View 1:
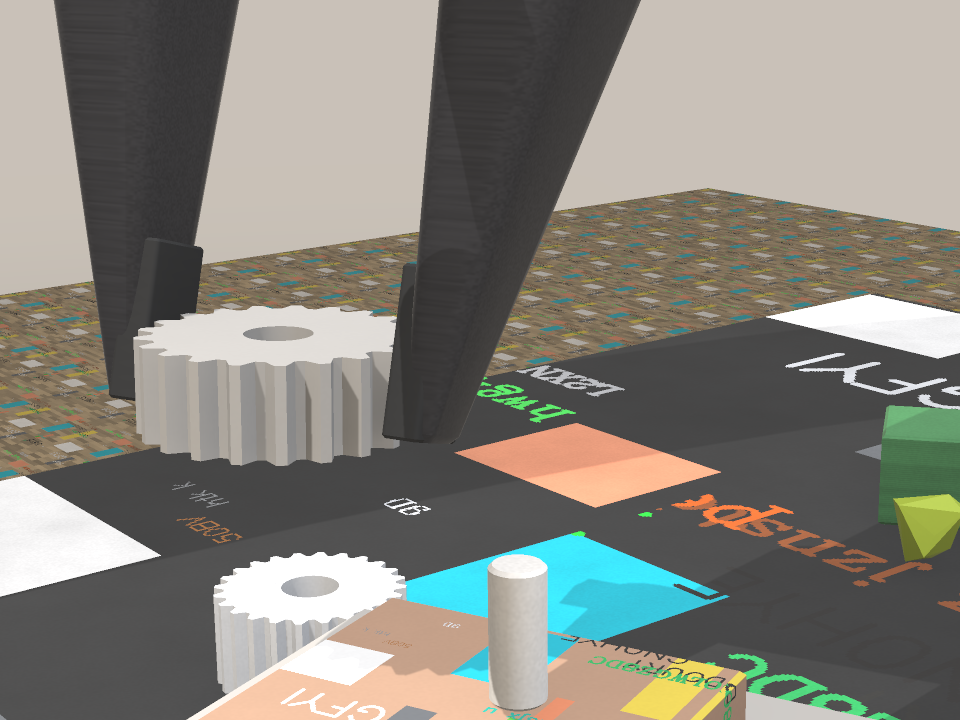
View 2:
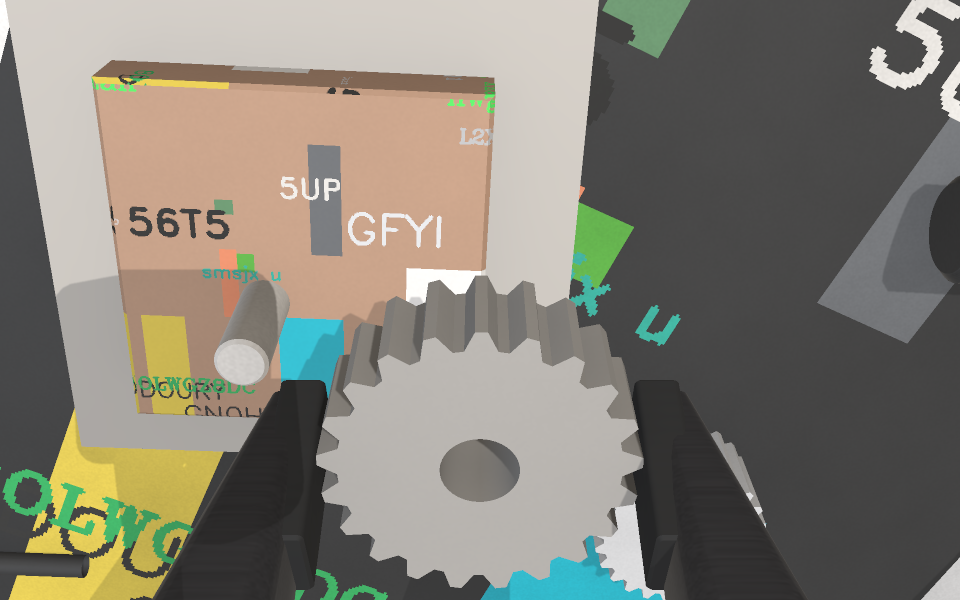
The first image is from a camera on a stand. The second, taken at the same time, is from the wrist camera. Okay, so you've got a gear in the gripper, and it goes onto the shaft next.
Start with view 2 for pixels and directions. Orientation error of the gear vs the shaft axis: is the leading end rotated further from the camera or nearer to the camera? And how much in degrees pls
2 deg nearer

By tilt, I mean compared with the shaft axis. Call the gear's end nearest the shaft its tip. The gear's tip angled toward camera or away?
toward

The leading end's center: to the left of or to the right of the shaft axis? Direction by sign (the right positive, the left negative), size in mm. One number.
39.7

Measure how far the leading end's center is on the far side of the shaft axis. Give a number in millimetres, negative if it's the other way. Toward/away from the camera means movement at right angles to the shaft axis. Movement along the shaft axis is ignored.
-12.8

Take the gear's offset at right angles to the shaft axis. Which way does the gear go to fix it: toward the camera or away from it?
Away from the camera, 12.8 mm.
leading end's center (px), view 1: [280, 426]
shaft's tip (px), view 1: [517, 563]
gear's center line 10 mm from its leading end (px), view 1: [279, 367]
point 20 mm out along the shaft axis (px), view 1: [516, 443]
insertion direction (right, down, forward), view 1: [0.01, 0.97, 0.25]
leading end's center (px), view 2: [479, 406]
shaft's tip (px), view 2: [240, 364]
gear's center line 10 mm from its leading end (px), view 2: [479, 446]
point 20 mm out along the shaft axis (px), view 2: [214, 431]
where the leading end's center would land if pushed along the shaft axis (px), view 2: [479, 345]
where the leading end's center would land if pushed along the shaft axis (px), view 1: [284, 532]

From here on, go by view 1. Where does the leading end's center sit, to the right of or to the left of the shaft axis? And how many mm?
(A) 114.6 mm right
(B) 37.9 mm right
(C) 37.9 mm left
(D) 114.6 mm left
C

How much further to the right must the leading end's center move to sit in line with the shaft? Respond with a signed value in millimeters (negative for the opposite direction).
37.9
